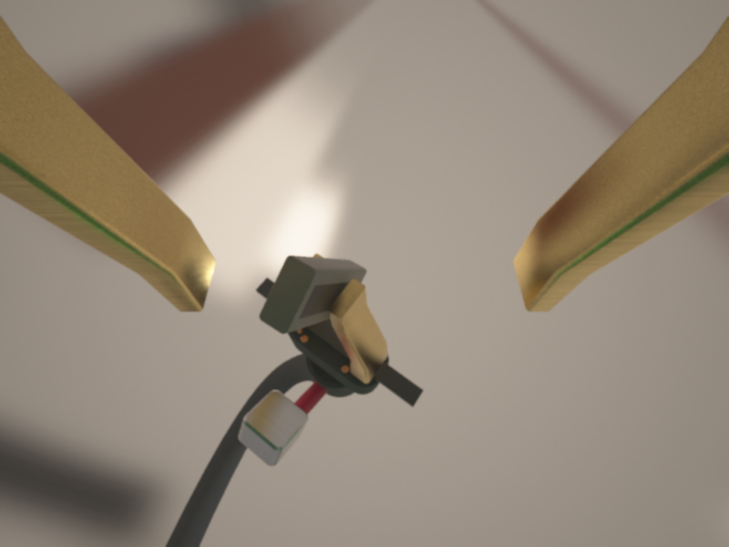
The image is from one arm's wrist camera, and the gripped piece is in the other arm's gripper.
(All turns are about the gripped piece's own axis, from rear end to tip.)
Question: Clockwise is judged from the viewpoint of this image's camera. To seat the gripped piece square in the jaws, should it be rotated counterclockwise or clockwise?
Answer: Clockwise
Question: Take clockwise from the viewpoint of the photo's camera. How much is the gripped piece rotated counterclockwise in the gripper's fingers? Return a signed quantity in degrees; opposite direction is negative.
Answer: 4.8
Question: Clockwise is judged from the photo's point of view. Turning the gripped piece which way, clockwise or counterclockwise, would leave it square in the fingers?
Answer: Clockwise
